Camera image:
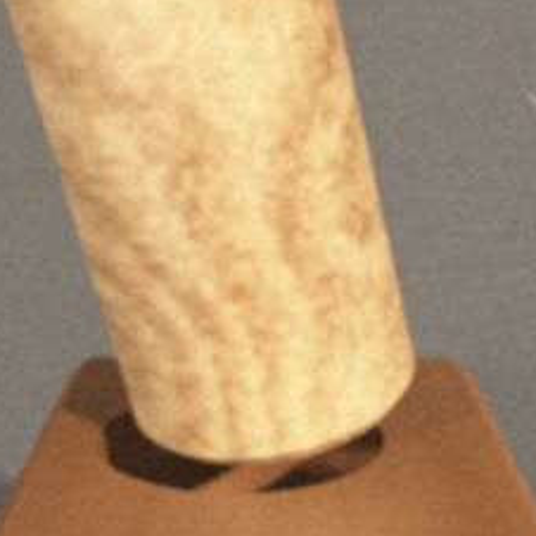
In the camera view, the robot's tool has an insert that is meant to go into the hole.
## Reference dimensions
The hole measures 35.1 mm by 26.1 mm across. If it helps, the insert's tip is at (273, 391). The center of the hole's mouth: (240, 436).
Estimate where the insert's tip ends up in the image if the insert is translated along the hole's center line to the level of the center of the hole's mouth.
(273, 429)

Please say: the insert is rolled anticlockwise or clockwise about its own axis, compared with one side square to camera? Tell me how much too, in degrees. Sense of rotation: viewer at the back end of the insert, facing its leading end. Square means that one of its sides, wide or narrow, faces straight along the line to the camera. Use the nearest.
9 degrees anticlockwise

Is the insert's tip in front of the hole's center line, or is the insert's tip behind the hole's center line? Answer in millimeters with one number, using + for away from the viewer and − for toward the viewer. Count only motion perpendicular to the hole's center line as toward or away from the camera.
3

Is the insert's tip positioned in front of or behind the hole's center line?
behind

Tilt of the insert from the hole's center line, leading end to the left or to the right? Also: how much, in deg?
14 degrees right

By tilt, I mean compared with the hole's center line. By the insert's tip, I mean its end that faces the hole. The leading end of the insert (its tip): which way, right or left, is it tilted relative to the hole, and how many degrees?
Right, 14°

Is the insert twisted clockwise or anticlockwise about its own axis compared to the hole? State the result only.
anticlockwise

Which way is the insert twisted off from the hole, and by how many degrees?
Counterclockwise, 14°

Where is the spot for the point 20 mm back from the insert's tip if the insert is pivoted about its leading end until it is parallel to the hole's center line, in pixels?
(273, 168)

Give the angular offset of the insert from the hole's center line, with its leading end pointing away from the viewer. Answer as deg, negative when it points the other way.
8

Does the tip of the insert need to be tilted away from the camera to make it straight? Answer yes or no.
no

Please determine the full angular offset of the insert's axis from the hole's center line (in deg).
16
